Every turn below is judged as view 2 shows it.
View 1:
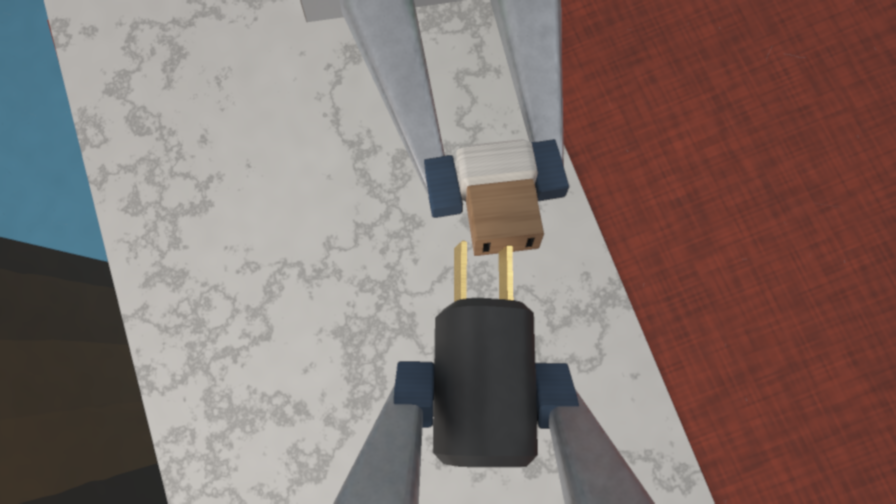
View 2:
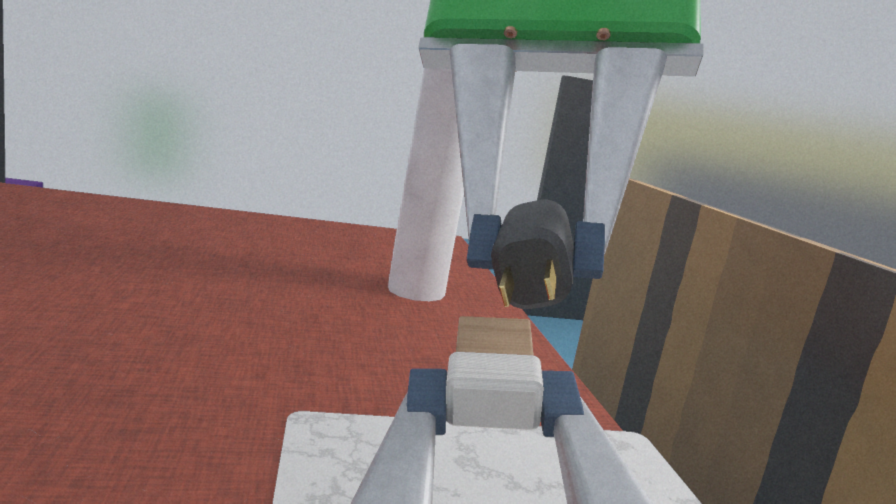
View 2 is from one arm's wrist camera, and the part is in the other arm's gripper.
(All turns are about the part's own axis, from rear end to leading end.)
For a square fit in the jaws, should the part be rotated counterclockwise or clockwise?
clockwise
